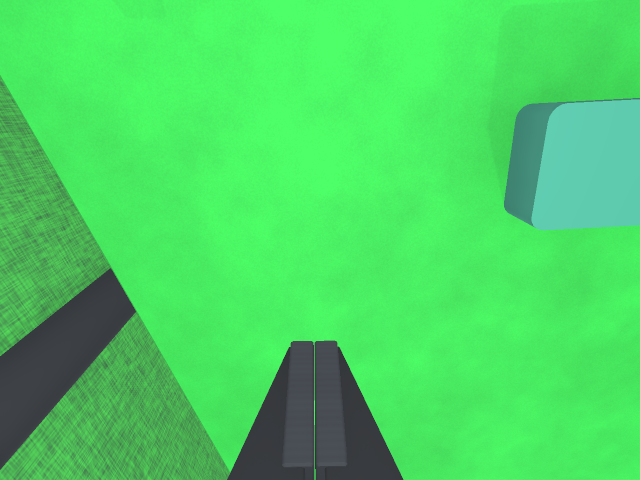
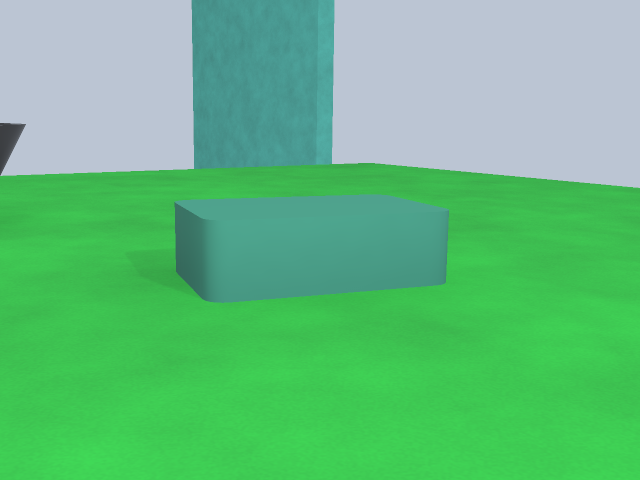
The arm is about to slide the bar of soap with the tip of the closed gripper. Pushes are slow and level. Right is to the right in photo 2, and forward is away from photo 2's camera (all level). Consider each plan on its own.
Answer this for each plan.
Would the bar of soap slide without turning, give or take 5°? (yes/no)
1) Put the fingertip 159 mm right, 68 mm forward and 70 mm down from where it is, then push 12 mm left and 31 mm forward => no
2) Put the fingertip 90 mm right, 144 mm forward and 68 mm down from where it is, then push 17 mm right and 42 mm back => yes
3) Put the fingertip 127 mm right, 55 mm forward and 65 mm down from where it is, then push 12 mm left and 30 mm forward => yes
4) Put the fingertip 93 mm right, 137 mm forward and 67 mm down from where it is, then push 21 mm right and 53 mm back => yes
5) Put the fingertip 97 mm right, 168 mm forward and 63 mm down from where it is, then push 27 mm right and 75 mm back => no
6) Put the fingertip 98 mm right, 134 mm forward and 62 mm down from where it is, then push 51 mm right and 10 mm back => no
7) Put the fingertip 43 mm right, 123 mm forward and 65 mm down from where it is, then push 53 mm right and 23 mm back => no
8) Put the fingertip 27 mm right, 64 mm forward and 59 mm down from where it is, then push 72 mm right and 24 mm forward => yes
